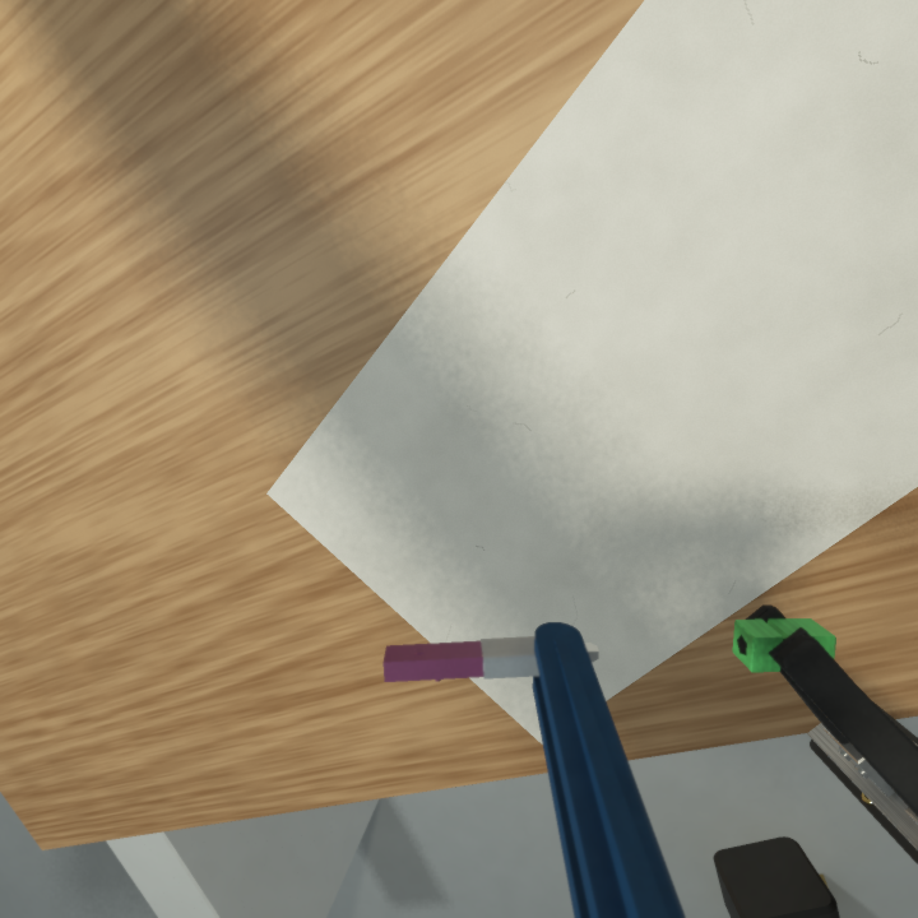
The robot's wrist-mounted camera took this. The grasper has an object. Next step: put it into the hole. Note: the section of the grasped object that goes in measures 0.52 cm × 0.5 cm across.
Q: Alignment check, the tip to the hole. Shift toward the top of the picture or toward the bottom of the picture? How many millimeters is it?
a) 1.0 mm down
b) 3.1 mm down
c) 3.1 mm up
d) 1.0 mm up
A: d
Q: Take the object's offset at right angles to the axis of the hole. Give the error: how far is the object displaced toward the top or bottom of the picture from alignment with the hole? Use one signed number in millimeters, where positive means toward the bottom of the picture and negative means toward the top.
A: +1.0 mm
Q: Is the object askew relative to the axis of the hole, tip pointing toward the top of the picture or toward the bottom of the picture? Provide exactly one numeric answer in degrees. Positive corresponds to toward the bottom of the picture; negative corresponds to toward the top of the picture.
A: -2
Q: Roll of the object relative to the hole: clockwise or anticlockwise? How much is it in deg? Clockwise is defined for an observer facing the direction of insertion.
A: Unclear from this view: somewhere between 15° clockwise and 15° anticlockwise. A closer look or another angle would help.
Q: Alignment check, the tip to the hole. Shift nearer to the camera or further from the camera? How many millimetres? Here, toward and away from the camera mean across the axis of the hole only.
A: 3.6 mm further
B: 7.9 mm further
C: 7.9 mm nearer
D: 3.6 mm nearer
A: A
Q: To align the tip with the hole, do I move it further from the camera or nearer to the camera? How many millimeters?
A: further, 3.6 mm
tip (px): (597, 652)
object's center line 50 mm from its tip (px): (413, 662)
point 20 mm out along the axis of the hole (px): (670, 646)
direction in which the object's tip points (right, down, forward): [1.00, -0.04, 0.02]
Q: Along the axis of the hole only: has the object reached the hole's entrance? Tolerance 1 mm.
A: no
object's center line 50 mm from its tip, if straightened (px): (413, 656)
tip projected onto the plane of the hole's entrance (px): (749, 649)
